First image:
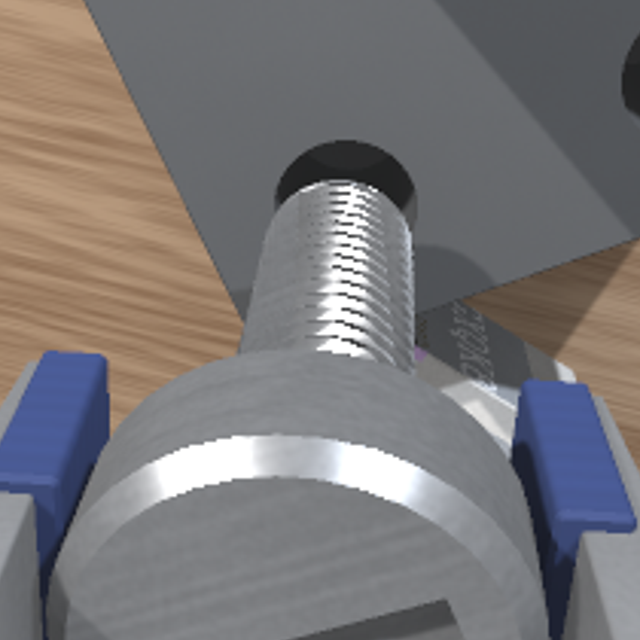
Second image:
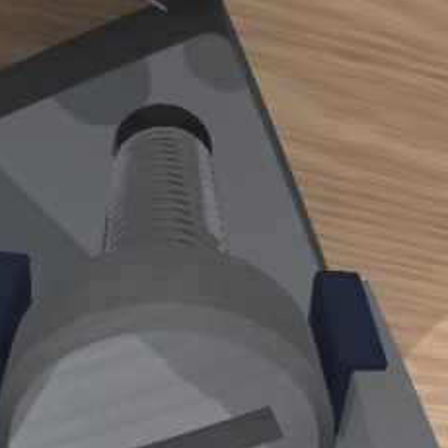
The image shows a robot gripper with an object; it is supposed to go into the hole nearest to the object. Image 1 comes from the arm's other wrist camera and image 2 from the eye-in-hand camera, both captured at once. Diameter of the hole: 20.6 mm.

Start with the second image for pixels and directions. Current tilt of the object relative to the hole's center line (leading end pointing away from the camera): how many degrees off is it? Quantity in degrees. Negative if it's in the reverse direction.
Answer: 0.0
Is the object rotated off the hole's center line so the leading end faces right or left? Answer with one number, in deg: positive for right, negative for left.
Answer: -1.5
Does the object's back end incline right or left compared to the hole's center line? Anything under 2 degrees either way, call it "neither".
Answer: neither
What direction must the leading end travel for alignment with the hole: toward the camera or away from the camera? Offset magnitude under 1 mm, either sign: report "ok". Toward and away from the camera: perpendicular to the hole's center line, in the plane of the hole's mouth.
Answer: ok
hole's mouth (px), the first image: [345, 208]
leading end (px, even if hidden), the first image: [339, 245]
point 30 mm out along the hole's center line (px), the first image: [341, 302]
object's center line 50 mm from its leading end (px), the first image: [315, 455]
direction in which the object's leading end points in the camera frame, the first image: [0.11, -0.42, 0.90]
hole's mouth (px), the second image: [162, 151]
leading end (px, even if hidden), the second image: [163, 172]
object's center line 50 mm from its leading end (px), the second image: [164, 317]
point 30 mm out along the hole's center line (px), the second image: [157, 216]
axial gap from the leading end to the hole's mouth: 12.1 mm
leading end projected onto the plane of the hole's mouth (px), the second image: [165, 148]
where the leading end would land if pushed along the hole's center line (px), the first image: [341, 211]
